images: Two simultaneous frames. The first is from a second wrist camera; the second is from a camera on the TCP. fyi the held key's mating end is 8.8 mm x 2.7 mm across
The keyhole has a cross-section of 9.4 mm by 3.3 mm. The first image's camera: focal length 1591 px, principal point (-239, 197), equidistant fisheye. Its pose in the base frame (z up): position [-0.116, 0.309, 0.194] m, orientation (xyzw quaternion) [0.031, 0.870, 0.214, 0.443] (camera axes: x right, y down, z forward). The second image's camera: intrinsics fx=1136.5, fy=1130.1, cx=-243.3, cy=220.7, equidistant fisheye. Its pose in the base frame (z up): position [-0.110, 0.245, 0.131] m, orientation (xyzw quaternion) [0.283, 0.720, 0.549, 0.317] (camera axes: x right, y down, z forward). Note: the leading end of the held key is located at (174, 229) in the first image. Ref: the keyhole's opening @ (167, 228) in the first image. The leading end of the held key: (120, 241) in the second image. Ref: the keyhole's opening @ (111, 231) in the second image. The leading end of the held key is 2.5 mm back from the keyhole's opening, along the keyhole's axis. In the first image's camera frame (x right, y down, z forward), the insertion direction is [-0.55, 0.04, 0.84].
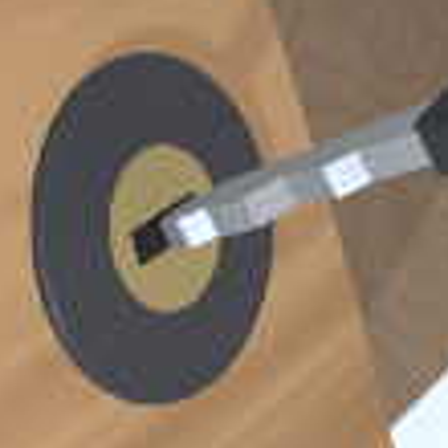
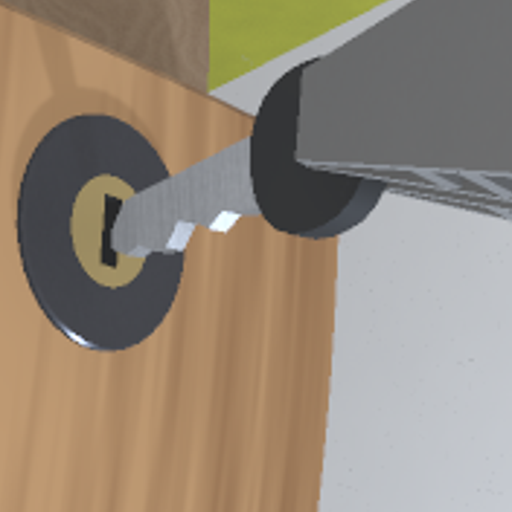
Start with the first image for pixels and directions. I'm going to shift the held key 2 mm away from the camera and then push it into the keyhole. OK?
Not yet. Swing the held key's tail end 14.1° down in the image and 2.3° towards the camera, pivoting on its tip. Then make that move, and slide it straight in.
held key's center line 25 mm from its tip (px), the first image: (408, 140)
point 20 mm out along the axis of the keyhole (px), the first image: (349, 220)
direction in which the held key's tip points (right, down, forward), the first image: [-0.55, 0.29, 0.78]
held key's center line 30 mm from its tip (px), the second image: (276, 168)
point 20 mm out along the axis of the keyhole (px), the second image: (231, 214)
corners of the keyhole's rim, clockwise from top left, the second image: (105, 193), (122, 199), (116, 268), (99, 263)
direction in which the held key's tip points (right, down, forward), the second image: [-0.30, 0.27, 0.91]
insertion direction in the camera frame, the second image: [-0.48, 0.11, 0.87]
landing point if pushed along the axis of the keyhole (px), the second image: (107, 242)
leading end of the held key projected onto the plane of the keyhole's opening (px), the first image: (153, 230)
